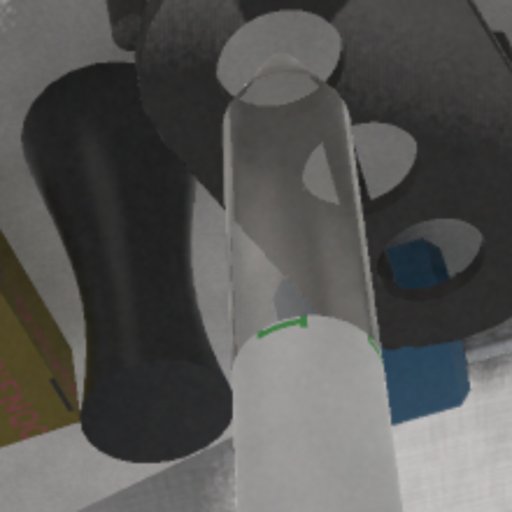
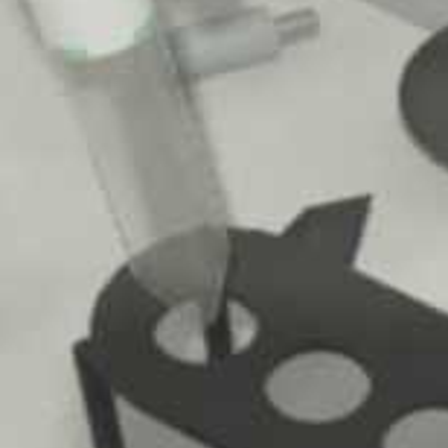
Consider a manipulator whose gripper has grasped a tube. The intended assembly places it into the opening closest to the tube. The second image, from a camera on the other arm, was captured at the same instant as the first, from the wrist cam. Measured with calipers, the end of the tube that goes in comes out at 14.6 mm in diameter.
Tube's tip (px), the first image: x=280, y=66
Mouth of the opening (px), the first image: x=281, y=66
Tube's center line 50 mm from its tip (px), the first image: x=305, y=345
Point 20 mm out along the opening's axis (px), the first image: x=311, y=178
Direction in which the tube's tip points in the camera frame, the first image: [-0.02, -0.76, 0.65]
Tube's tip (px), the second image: x=203, y=319
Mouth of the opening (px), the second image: x=205, y=323
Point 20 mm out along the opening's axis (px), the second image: x=192, y=228
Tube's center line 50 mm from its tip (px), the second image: x=108, y=49
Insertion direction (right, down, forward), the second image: [-0.04, 0.63, 0.78]
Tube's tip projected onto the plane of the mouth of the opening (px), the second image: x=203, y=321
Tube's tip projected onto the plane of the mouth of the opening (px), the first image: x=280, y=63

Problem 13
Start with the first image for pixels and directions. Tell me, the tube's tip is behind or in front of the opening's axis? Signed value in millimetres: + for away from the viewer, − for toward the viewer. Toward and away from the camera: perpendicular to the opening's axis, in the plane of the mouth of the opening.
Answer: -0.5

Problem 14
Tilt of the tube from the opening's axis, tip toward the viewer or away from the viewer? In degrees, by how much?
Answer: Away, 7.3 degrees

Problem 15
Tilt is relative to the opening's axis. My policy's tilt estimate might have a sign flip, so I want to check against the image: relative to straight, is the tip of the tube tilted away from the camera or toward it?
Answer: The tip is tilted away from the camera.

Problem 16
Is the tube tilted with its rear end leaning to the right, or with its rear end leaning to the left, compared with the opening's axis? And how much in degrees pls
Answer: Left, 5.6 degrees

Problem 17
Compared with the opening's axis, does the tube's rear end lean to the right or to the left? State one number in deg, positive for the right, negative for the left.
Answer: -5.6

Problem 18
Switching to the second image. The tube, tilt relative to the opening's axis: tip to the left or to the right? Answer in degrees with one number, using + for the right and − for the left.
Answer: +8.5

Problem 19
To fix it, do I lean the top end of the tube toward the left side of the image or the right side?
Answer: Right side
